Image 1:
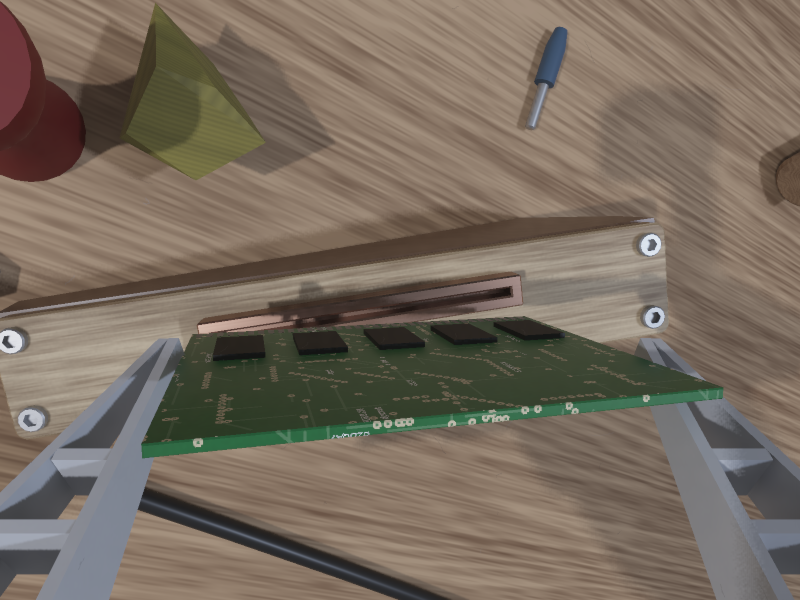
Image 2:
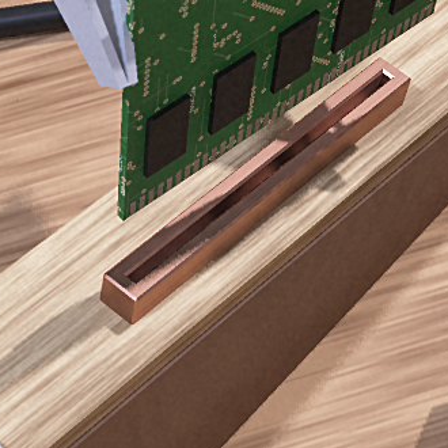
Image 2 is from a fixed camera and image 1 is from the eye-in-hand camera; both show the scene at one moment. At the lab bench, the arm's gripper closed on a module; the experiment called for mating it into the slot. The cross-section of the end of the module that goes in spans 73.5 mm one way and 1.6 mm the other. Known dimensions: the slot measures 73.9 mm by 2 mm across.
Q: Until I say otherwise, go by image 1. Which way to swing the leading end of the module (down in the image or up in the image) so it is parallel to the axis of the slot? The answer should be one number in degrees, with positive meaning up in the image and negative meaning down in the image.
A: 1
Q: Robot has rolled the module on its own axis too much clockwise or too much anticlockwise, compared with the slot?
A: clockwise
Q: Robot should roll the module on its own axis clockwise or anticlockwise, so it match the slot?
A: anticlockwise
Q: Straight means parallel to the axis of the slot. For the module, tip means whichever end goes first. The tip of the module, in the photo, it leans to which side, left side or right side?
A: left
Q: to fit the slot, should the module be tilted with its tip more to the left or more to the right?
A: right
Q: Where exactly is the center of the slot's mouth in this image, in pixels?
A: (365, 314)
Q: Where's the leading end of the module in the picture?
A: (370, 327)
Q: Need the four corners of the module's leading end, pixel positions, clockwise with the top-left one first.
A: (200, 333), (518, 316), (517, 323), (200, 341)
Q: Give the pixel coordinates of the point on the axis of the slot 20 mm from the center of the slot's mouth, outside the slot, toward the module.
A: (371, 332)
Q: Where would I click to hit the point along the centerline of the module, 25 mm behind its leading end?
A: (399, 353)
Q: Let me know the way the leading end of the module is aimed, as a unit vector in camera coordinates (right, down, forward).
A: [-0.25, -0.14, 0.96]
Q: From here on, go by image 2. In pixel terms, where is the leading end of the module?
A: (281, 110)
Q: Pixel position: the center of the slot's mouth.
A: (266, 169)
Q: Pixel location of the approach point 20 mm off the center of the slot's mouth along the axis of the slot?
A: (287, 91)
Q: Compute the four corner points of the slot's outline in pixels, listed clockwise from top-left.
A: (131, 270), (379, 73), (387, 79), (140, 277)
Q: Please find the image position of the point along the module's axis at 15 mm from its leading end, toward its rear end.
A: (291, 54)
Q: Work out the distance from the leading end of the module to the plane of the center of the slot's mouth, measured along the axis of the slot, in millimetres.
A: 15.3
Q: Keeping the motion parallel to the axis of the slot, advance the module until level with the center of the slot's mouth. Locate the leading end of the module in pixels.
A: (266, 169)
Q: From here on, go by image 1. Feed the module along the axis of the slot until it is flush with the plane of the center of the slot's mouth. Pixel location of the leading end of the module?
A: (365, 314)
